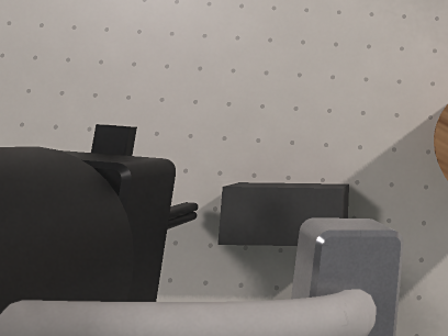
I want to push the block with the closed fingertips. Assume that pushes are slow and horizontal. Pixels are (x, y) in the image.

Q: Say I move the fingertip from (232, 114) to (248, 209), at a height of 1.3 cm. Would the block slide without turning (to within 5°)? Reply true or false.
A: false
